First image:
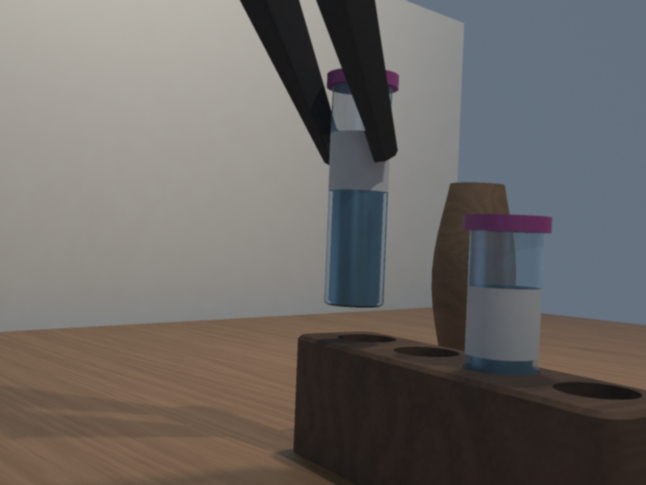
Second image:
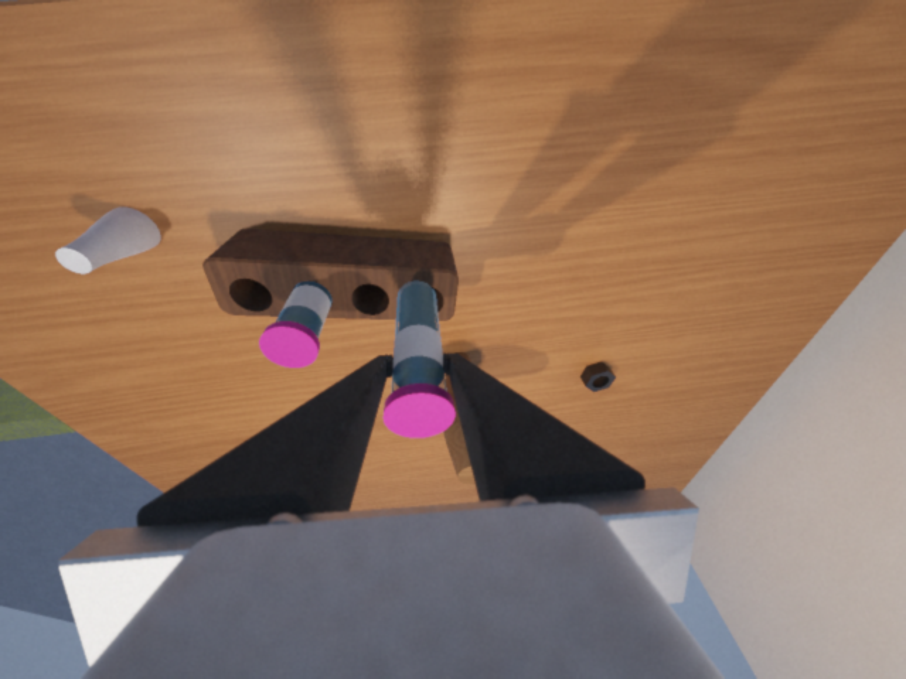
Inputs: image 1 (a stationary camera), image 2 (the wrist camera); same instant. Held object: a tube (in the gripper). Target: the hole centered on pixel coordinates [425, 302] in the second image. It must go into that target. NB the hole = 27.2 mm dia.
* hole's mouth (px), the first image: [367, 338]
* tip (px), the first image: [353, 305]
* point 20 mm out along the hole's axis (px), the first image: [368, 294]
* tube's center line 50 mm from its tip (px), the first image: [358, 191]
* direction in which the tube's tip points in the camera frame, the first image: [-0.04, 1.00, 0.01]
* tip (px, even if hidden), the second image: [416, 297]
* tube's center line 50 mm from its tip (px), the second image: [417, 343]
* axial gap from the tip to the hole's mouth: 16.1 mm
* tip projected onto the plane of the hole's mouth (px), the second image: [416, 285]
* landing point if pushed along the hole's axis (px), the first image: [352, 341]

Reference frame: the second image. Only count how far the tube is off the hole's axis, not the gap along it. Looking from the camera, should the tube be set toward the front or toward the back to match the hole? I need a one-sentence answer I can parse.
It should be set toward the back.

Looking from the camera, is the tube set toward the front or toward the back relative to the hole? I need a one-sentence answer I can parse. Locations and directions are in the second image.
It is set toward the front.

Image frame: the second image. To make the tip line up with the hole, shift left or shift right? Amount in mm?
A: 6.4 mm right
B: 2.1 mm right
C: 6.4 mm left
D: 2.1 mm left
A

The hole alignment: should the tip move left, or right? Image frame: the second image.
right
